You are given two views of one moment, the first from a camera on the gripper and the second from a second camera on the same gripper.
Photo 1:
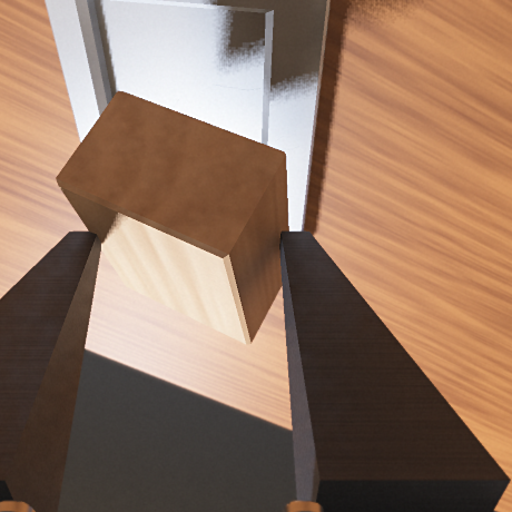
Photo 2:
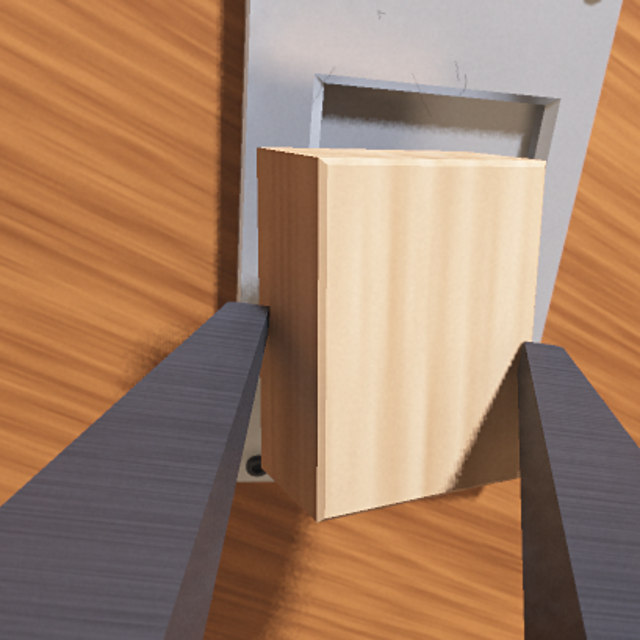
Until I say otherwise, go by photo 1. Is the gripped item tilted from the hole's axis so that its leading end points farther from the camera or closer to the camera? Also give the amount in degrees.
Closer, 21.0 degrees
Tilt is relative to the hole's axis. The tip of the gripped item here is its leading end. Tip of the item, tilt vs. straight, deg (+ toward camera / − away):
21.0°
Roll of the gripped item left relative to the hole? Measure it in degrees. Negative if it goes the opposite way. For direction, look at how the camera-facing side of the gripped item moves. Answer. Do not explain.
0.0
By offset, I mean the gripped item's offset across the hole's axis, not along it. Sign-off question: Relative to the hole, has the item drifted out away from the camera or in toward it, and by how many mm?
In toward the camera, 5 mm
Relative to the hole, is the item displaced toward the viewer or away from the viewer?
Toward the viewer
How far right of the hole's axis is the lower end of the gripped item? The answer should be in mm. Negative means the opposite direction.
+14
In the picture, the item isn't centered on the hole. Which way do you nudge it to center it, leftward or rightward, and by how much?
Leftward, 14 mm
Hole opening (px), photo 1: [181, 113]
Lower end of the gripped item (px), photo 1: [217, 188]
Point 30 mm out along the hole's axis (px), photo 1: [150, 193]
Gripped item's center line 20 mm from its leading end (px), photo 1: [173, 260]
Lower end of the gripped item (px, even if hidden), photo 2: [362, 306]
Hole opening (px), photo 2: [419, 240]
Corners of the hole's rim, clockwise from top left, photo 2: [325, 85], [548, 108], [494, 363], [303, 360]
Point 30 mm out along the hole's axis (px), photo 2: [452, 313]
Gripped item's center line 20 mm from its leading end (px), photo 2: [422, 333]
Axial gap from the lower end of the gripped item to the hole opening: 27 mm
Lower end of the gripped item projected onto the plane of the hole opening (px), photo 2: [344, 241]
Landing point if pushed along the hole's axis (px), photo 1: [238, 116]
